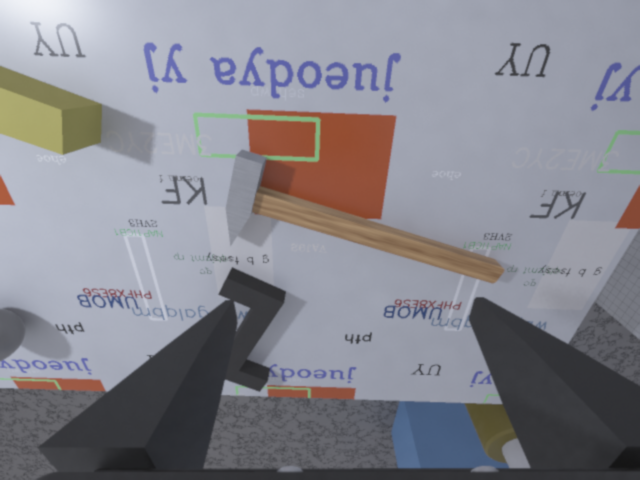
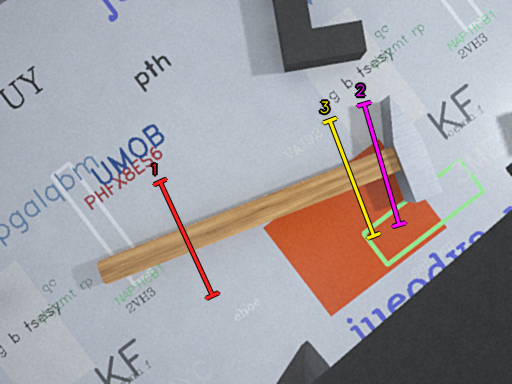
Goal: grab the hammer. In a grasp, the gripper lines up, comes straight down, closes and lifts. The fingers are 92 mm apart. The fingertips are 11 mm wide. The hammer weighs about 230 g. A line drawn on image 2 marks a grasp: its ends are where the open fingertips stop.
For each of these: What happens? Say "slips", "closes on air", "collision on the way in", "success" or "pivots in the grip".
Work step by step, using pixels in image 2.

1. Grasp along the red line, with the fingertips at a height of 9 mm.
Open fingertips: [160, 181] and [212, 295]
Way in: clear.
The fingers overlap it by 6 mm from their tips.
Width at the pads: 18 mm
Once gripped, the pads press on it head-on.
Weight: about 230 g
Center of mass: [381, 167], 154 mm horizontally from the middle of where it's gripped
That's more twist than the pads can resist.
Answer: pivots in the grip
